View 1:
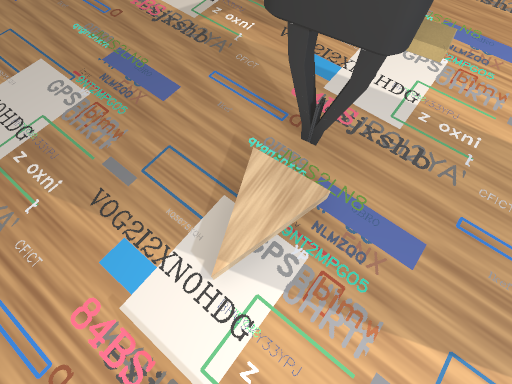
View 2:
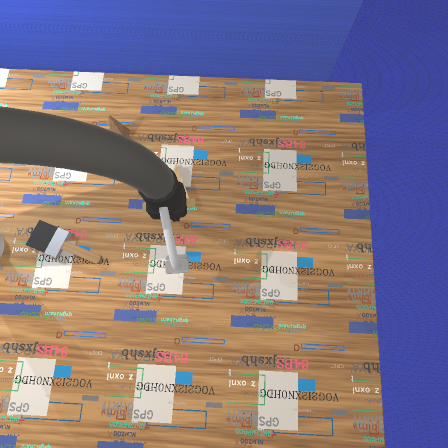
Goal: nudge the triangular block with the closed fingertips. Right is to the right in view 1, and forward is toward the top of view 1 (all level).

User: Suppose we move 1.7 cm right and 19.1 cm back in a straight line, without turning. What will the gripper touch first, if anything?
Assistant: The triangular block
